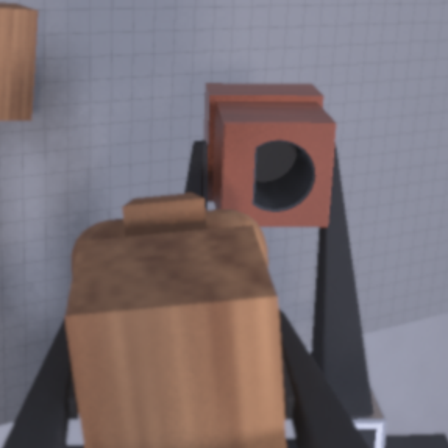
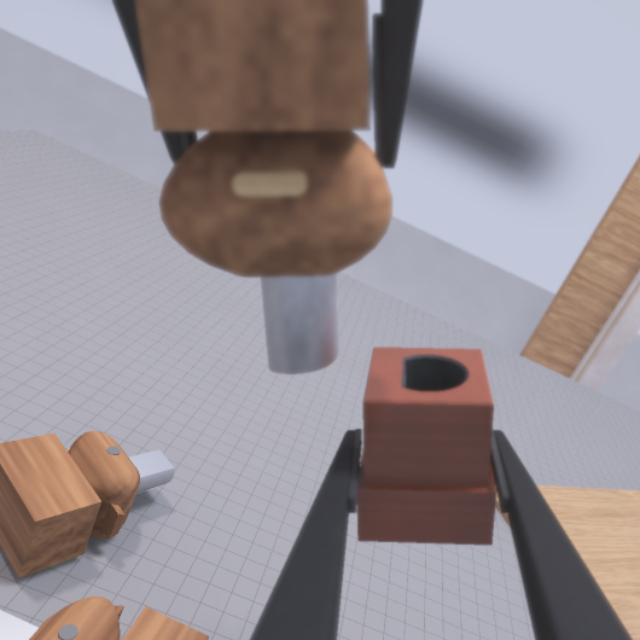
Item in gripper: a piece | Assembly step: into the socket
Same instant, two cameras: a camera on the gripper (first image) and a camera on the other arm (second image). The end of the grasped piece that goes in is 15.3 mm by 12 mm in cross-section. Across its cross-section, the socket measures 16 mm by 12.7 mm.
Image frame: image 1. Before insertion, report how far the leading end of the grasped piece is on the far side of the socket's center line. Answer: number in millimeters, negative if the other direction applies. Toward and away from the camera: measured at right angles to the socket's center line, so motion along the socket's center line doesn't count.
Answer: +4
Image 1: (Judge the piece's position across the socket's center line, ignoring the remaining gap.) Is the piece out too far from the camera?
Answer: Yes
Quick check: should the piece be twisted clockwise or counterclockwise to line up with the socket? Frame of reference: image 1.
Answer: clockwise
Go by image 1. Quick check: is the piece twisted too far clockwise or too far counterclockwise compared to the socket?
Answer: counterclockwise
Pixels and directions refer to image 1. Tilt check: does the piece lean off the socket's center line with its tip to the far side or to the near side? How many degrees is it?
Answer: 0°
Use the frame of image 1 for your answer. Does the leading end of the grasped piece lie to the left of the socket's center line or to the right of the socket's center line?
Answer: left
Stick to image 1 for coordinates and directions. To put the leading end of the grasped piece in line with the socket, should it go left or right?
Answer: right
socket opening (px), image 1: (277, 176)
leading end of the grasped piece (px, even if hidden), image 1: (168, 238)
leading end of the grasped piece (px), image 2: (297, 356)
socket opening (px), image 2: (427, 371)
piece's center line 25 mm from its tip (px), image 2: (288, 222)
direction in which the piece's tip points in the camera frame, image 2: [0.00, 0.93, 0.37]
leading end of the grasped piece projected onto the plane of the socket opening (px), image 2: (300, 395)
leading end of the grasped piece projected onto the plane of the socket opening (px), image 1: (167, 222)
